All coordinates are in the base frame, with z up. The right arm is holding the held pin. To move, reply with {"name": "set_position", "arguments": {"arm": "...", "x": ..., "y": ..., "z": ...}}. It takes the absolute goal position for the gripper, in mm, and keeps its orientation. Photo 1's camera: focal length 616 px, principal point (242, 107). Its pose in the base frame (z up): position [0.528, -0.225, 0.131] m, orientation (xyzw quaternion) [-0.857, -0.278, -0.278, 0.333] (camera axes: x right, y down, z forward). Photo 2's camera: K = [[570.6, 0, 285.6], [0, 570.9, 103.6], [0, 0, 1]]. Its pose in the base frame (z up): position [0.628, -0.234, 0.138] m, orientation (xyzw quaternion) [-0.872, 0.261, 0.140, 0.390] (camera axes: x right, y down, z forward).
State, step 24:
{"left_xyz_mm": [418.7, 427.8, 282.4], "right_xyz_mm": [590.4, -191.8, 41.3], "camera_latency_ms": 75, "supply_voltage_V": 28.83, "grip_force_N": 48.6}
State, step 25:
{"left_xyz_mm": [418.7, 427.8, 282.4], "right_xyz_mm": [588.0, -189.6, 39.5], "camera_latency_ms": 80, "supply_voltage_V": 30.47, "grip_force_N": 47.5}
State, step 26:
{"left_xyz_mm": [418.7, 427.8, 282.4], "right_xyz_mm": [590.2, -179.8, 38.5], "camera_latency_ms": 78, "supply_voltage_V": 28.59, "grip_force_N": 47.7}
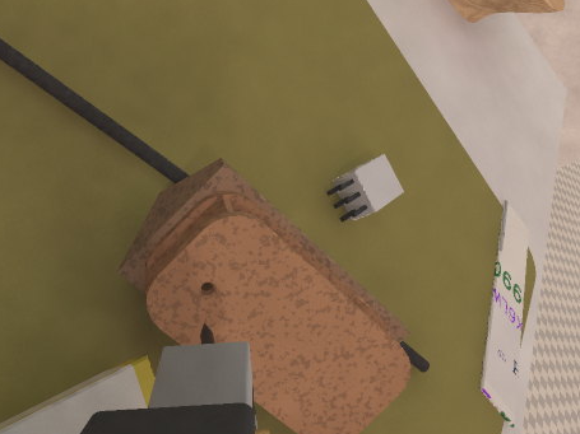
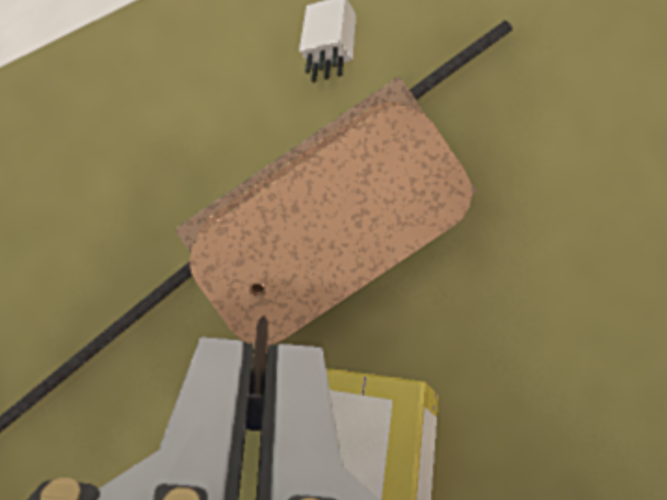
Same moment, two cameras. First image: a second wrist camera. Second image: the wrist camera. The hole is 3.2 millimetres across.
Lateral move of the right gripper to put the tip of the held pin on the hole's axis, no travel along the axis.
{"name": "set_position", "arguments": {"arm": "right", "x": 589.9, "y": -178.0, "z": 40.8}}
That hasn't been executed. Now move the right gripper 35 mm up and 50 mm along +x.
{"name": "set_position", "arguments": {"arm": "right", "x": 640.2, "y": -179.8, "z": 73.5}}
